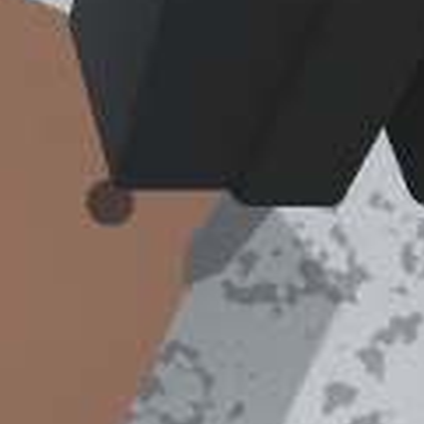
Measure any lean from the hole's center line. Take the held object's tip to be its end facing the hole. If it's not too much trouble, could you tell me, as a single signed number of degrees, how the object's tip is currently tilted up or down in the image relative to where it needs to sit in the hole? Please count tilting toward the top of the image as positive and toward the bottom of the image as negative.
-26°

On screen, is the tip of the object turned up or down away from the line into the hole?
down

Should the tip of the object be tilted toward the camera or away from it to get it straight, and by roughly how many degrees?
Away from the camera, 3°

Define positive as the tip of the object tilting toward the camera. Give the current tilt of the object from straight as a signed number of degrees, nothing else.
3

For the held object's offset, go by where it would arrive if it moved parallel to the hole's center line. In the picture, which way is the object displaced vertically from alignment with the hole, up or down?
Down
